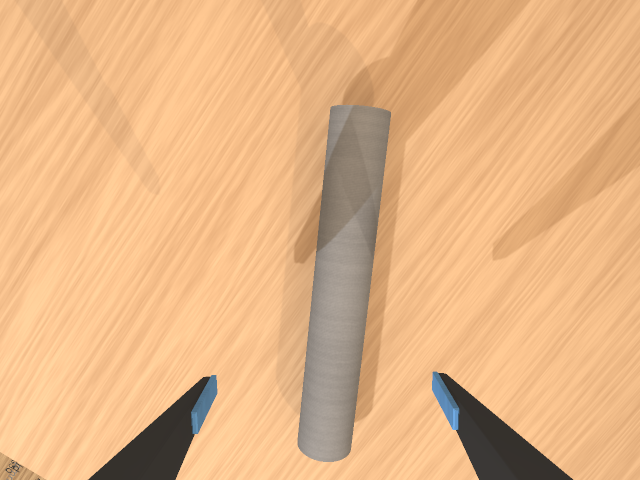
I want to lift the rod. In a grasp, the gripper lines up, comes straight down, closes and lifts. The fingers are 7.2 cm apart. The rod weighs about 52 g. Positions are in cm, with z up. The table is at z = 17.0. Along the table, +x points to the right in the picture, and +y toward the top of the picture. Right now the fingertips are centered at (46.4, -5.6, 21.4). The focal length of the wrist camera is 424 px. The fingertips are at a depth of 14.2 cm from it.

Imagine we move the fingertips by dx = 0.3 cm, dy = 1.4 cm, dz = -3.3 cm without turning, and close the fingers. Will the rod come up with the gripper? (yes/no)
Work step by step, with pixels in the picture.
Open fingertips: (244, 313) and (420, 310)
Their height above the table: 1.1 cm
Way in: clear.
The fingers overlap it by 1.2 cm from their tips.
Width at the pads: 2.3 cm
Once gripped, the pads press on it about 5° from head-on.
Weight: about 52 g
Center of mass: (341, 287), 1.0 cm horizontally from the middle of where it's gripped
The pads can hold that.
Answer: yes

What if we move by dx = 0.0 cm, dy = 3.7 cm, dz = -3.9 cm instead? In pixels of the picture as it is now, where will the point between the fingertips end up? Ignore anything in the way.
(323, 253)

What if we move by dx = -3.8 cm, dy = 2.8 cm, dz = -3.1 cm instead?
(228, 278)
